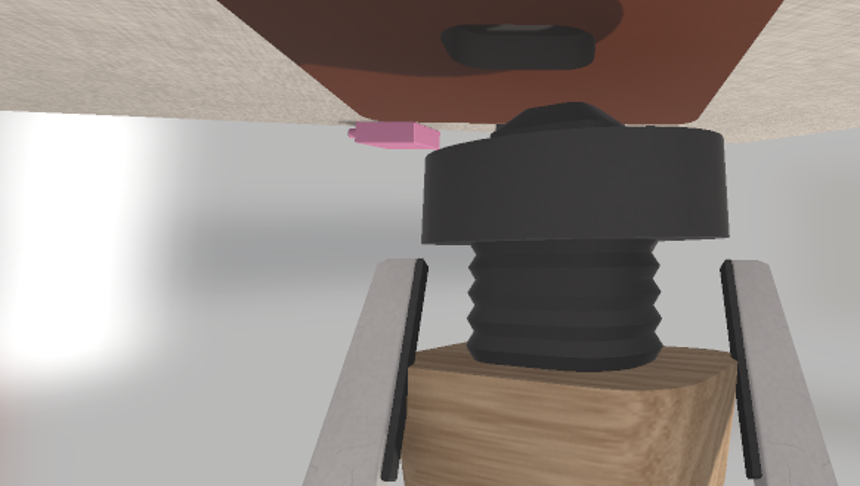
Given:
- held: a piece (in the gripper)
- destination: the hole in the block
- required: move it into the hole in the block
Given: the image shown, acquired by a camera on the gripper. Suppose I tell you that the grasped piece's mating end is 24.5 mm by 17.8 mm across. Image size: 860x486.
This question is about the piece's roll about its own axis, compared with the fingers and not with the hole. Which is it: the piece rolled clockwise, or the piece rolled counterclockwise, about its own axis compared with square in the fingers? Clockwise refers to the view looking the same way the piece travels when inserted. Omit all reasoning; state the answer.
counterclockwise
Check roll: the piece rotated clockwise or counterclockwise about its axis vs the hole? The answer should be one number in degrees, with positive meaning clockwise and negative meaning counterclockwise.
-31
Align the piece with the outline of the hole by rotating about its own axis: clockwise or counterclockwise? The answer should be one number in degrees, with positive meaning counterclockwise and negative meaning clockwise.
-31
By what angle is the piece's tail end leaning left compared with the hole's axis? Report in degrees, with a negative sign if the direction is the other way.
-1
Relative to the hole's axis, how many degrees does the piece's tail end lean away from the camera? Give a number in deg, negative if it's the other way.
3
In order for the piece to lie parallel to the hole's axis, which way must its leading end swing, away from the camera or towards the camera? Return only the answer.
away
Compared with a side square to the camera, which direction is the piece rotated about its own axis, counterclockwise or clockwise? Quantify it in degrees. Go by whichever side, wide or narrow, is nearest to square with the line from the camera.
32° counterclockwise
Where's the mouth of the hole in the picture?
(520, 49)
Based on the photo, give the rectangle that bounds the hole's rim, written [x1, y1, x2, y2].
[440, 24, 595, 70]
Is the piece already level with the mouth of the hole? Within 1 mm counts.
no
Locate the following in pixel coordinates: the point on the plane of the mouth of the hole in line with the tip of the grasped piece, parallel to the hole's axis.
(563, 51)
